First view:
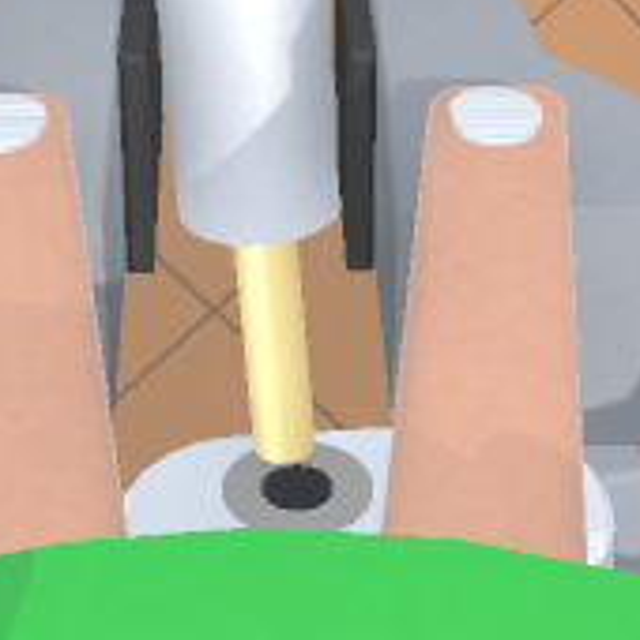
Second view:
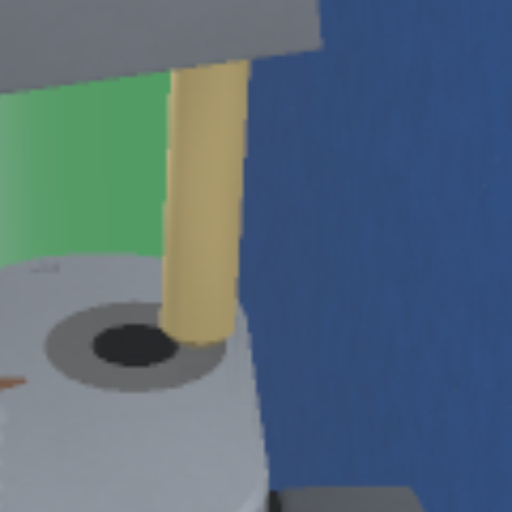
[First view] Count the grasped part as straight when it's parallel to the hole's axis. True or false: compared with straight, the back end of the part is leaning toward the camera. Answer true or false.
false
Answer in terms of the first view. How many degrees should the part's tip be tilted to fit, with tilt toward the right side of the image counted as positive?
-3.9°
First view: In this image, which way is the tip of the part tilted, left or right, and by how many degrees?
Right, 3.9 degrees
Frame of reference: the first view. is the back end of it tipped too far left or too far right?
left
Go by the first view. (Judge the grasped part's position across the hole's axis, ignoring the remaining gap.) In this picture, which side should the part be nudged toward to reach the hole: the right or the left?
It should be nudged toward the right.
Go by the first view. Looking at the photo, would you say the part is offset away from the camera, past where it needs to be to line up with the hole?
Yes
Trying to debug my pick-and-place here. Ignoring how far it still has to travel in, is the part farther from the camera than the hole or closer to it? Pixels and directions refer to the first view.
Farther
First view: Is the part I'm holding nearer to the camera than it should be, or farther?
It's farther than it should be.
